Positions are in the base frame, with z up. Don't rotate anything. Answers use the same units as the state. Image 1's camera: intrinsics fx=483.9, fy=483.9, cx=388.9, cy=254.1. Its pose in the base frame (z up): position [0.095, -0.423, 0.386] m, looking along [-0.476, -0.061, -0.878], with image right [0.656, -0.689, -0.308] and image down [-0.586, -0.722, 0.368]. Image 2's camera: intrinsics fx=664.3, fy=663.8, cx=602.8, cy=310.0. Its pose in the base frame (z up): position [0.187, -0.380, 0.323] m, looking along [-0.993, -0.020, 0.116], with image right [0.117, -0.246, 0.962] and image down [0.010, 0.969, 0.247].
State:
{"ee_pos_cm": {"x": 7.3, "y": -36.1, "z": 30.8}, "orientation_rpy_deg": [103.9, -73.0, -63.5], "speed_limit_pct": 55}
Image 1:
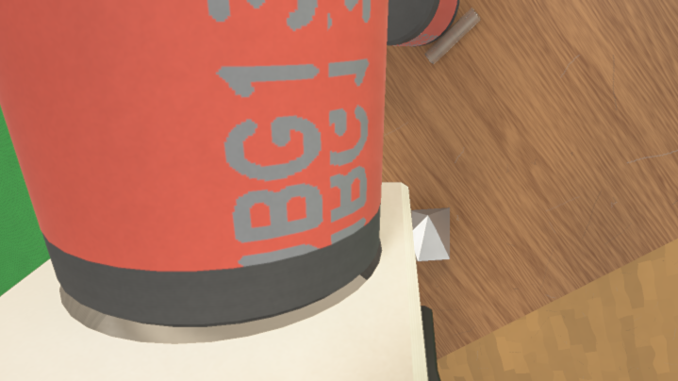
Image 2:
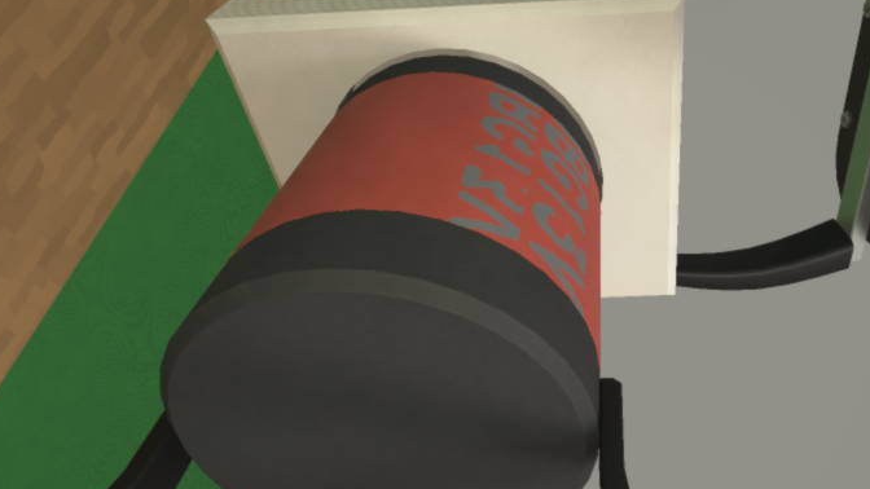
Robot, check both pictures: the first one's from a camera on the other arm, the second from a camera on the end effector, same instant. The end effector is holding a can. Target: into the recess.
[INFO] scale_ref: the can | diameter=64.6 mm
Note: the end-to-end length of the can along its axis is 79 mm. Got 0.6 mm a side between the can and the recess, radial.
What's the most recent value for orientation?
[103.9, -73.0, -63.5]

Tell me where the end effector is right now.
{"x": 7.3, "y": -36.1, "z": 30.8}
